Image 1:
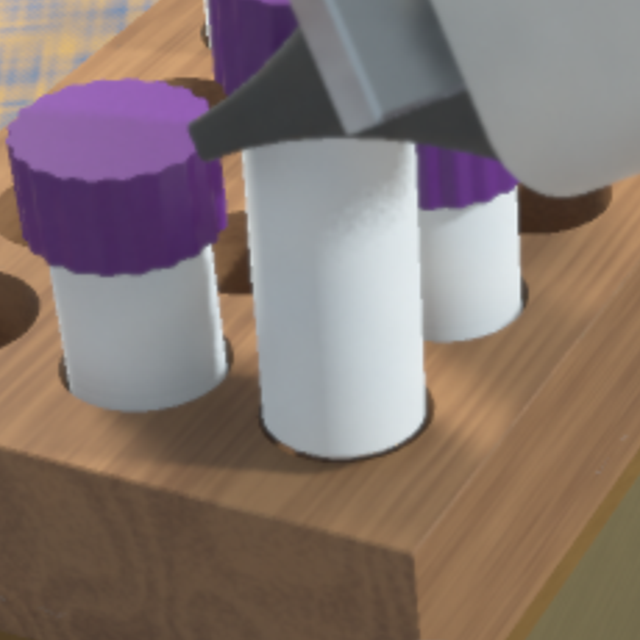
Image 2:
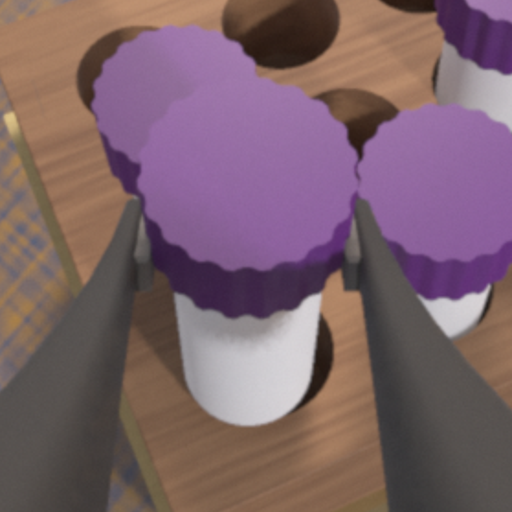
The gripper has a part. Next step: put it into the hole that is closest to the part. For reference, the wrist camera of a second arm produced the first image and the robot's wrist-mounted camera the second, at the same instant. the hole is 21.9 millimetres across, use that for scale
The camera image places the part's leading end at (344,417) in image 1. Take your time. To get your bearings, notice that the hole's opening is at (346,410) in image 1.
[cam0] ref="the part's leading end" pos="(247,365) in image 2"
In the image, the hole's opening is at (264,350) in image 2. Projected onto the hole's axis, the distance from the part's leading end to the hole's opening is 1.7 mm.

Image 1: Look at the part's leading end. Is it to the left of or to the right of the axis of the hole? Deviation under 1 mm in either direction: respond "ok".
ok

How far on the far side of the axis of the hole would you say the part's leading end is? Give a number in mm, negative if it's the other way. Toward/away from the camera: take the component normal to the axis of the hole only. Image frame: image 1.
-3.9

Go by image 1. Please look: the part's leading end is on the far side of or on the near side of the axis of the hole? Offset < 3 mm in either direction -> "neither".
near side

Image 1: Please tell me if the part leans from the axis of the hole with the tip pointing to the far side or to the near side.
near side

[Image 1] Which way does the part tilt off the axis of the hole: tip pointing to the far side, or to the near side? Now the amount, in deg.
2.1° to the near side
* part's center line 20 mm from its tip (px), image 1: (336,279)
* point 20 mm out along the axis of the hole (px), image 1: (334,277)
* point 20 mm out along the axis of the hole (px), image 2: (260,300)
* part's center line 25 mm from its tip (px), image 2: (247,300)
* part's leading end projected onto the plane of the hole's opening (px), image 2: (248,368)
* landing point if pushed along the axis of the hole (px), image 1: (346,429)
